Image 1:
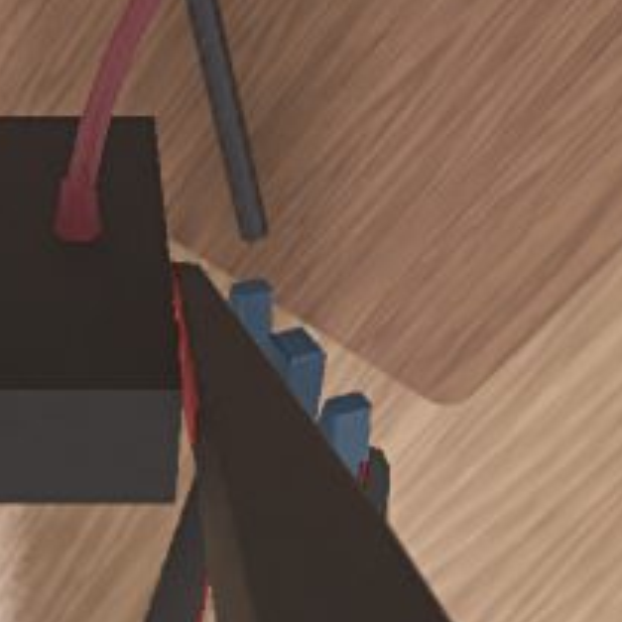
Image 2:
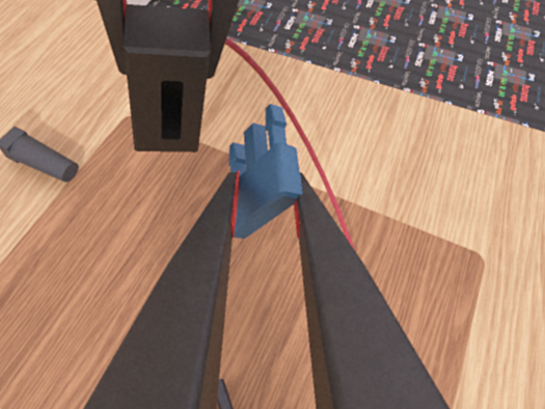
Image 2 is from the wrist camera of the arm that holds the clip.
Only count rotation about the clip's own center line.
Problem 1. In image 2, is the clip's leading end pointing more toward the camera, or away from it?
Away
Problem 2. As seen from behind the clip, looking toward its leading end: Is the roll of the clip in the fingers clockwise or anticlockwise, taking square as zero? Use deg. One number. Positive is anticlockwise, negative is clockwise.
-31
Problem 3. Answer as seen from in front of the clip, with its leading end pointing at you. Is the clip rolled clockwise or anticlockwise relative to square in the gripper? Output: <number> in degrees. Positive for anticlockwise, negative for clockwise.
31
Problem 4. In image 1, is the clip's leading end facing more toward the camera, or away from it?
Toward
